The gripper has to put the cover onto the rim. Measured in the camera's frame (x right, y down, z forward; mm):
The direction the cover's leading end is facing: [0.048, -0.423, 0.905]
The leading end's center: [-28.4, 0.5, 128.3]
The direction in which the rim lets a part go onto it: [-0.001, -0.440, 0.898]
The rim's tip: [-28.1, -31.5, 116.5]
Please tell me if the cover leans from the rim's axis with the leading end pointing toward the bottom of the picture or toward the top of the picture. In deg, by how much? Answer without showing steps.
1° down
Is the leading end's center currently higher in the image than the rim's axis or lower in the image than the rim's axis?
Lower
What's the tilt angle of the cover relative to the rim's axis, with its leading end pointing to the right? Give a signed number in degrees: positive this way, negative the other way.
3
